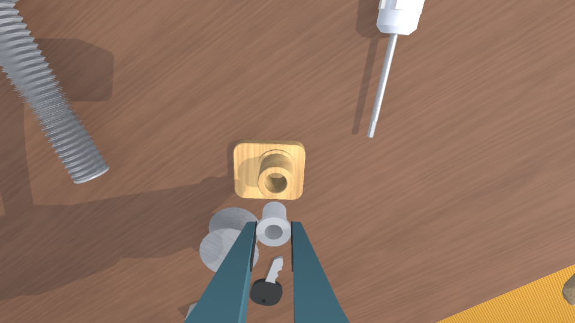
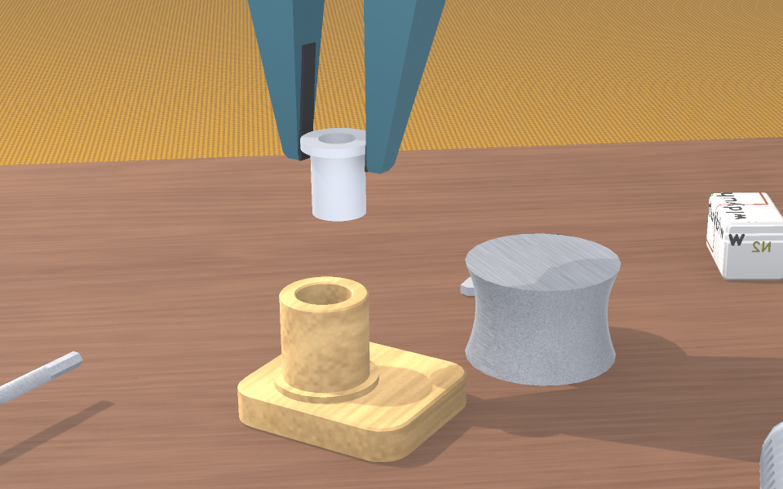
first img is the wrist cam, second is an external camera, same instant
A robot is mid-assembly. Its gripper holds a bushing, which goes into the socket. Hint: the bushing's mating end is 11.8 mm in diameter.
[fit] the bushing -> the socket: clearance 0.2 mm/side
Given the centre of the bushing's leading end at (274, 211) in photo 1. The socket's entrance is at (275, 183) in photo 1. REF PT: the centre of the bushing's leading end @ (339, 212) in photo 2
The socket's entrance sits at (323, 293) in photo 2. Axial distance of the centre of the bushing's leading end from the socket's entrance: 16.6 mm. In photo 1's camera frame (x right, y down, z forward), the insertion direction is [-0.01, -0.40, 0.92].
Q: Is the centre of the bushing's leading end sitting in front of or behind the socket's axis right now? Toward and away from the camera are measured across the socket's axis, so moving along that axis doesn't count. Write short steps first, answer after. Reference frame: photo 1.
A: Photo 1: leading end at (274, 211), socket at (275, 183)
Photo 2: leading end at (339, 212), socket at (323, 293)
Let g be the gap along the axis, d the offset away from photo 1's camera, and s the offset to the right in photo 1
s ≈ 0.4 mm
In photo 1 it looks 14.1 mm out along the axis: 0.46 g + 0.89 d = 14.1
In photo 2 it looks 17.7 mm out along the axis: 0.92 g + 0.32 d + 0.23 s = 17.7
Solving: g = 16.6 mm, d = 7.3 mm
So: Behind
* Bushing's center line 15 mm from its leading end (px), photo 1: (273, 229)
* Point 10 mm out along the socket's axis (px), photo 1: (274, 192)
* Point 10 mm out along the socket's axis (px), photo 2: (322, 250)
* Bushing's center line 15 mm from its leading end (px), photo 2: (337, 146)
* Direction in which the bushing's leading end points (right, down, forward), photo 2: [0.02, 0.94, 0.35]
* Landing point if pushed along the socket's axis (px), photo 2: (341, 281)
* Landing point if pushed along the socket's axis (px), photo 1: (275, 195)
